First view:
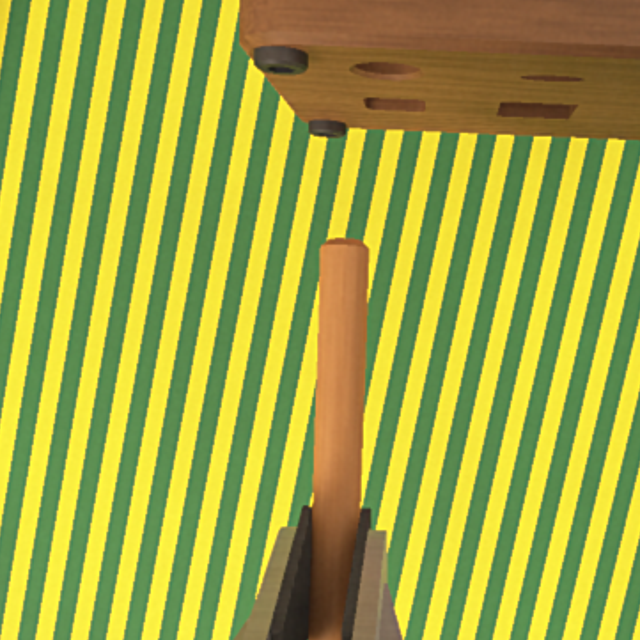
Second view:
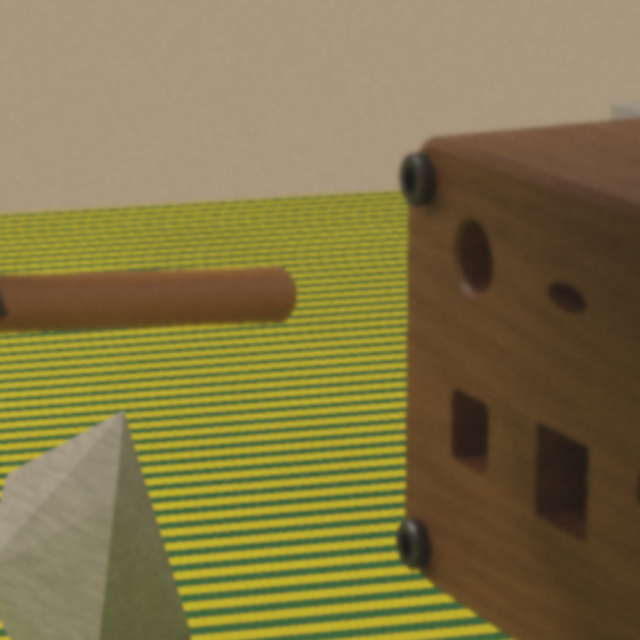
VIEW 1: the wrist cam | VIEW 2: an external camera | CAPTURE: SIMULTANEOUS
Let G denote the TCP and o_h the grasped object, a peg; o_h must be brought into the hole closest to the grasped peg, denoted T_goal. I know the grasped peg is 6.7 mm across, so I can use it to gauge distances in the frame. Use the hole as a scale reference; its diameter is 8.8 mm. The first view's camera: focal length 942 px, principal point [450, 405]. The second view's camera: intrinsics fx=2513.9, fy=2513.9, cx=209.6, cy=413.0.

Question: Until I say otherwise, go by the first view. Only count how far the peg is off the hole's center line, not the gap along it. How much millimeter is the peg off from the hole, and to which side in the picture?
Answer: 5 mm to the left

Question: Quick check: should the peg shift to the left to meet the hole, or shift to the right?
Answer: It should shift to the right.

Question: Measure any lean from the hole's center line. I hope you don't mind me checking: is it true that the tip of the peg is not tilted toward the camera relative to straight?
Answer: Yes

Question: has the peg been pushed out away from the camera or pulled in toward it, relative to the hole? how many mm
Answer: pushed out away from the camera, 4 mm

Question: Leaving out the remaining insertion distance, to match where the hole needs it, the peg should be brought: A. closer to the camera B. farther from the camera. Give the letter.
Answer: A

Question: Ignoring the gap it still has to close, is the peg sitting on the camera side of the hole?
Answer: No
